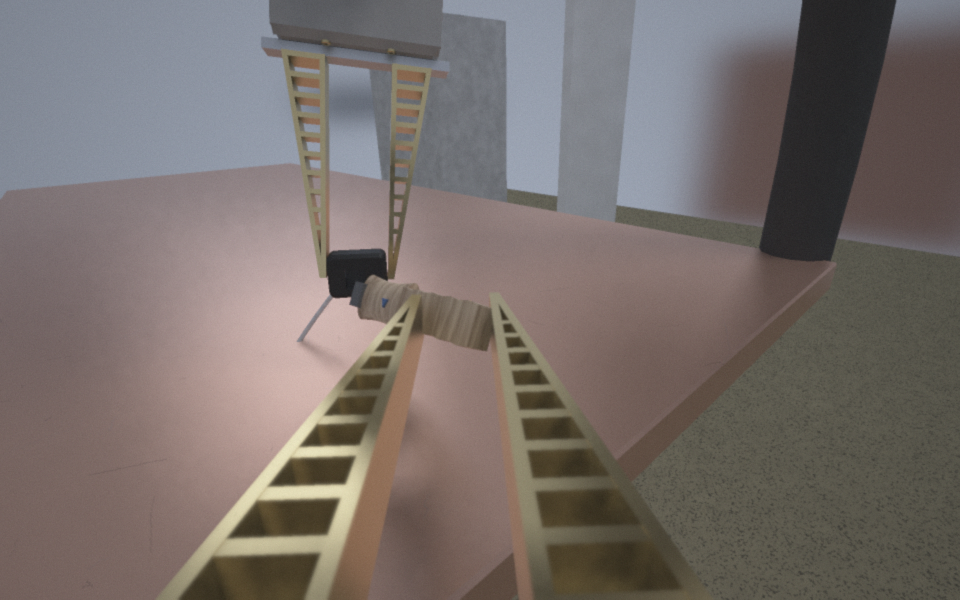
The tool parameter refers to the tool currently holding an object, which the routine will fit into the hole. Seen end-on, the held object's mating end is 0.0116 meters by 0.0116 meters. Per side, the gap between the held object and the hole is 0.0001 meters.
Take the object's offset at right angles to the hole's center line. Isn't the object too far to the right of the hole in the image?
Yes
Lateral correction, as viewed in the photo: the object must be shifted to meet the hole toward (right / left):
Left
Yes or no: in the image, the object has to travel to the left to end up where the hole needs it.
Yes
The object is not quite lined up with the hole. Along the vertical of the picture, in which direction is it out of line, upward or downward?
Upward
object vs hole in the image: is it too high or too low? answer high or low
high
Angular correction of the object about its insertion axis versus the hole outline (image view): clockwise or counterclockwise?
counterclockwise
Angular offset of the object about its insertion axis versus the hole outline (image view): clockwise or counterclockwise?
clockwise
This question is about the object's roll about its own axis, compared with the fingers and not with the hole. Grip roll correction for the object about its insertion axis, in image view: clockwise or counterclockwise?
counterclockwise
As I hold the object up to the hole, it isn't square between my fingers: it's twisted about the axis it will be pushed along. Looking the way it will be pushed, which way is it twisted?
Clockwise
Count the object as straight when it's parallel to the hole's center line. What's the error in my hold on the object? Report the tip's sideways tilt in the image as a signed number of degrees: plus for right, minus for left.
-30°
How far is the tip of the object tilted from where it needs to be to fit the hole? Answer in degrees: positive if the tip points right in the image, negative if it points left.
-30°
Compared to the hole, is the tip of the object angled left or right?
Left.
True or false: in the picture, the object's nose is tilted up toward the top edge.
False
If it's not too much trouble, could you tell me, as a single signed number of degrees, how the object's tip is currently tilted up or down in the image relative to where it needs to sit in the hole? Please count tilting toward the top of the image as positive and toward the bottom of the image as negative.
-5°
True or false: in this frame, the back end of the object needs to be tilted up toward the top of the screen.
False
